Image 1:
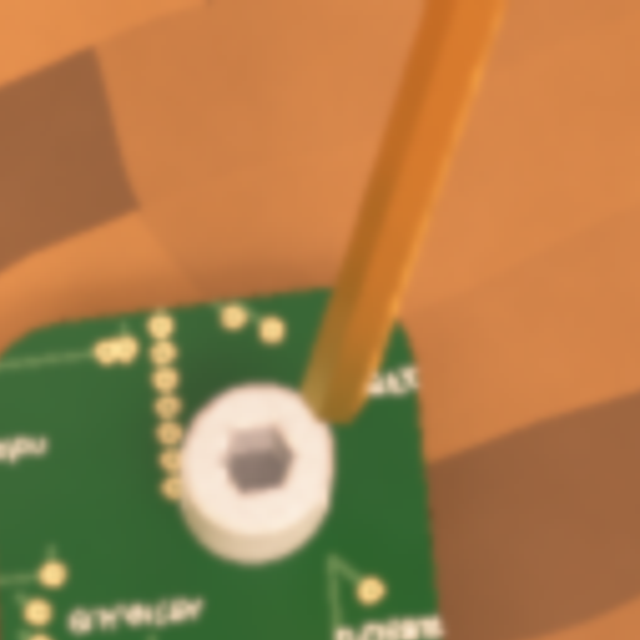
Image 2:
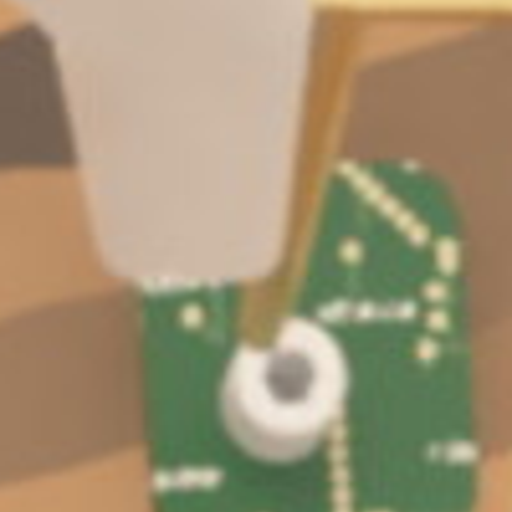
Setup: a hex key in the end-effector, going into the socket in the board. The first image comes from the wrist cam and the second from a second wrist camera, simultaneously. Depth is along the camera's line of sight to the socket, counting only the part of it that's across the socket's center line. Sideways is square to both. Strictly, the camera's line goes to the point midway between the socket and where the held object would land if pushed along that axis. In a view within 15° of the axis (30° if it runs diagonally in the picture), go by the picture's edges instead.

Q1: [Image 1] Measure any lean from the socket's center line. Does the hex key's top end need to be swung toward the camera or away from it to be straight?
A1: The top end needs to be swung toward the camera.
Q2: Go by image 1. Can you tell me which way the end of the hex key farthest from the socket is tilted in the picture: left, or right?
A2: Right
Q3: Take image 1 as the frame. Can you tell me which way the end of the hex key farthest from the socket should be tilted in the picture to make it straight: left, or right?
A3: Left
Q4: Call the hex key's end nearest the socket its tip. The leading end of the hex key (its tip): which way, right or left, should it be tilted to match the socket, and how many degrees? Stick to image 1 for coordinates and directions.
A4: Right, 6°
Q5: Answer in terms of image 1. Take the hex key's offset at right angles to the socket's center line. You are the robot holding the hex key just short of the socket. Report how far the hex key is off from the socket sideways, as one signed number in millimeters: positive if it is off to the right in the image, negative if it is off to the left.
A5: +4 mm
